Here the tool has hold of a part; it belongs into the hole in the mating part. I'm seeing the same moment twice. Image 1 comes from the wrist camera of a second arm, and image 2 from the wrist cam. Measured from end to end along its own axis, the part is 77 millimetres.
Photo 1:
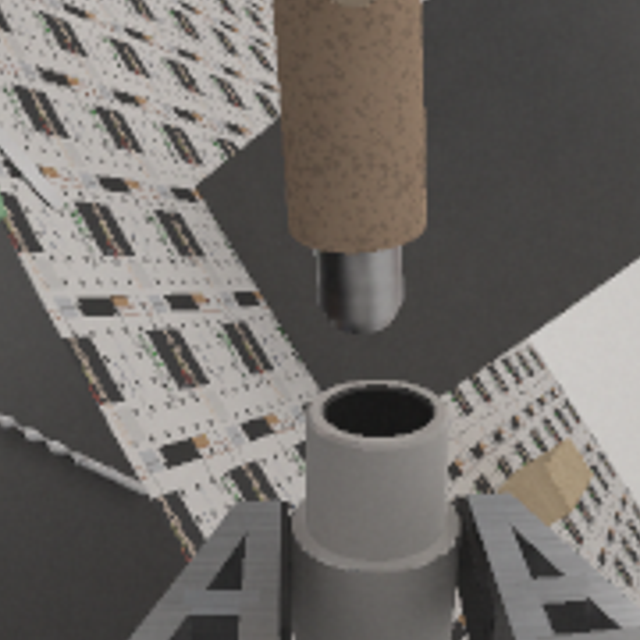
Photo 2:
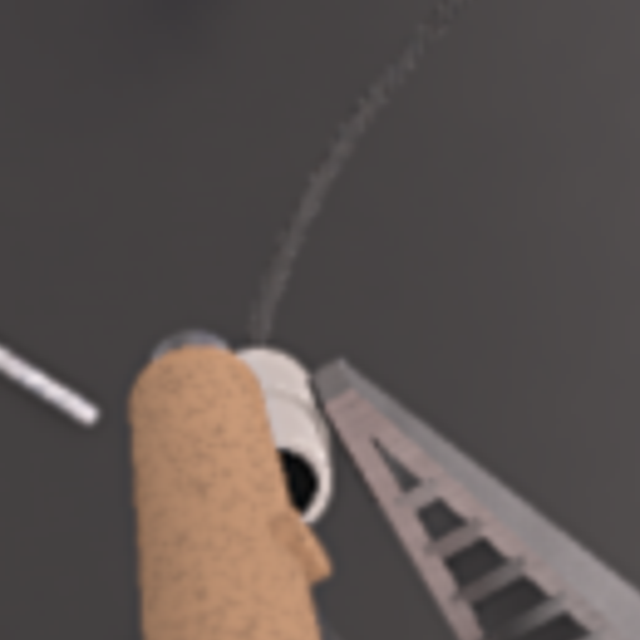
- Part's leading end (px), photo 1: (361, 318)
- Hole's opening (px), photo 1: (378, 409)
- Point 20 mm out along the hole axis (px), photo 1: (381, 180)
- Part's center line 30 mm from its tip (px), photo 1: (347, 26)
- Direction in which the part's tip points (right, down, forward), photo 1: [0.07, 0.93, 0.35]
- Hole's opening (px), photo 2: (277, 487)
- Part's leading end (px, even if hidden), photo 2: (190, 358)
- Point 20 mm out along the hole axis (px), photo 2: (299, 574)
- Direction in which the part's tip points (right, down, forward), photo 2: [-0.01, -0.48, 0.88]
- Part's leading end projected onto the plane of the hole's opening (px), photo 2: (190, 355)
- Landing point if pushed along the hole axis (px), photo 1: (361, 324)
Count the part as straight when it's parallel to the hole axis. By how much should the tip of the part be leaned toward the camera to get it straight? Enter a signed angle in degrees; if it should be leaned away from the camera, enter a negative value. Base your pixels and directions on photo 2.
-7°
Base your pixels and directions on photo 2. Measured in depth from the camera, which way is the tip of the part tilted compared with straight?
Toward the camera
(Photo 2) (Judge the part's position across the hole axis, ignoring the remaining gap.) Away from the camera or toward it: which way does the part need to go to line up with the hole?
away
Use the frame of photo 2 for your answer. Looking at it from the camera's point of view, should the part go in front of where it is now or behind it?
behind
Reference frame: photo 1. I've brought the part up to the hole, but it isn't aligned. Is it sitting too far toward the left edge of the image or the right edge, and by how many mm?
The left edge, 1.7 mm
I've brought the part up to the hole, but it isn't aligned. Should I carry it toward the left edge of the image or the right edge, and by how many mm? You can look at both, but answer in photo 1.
The right edge, 1.7 mm
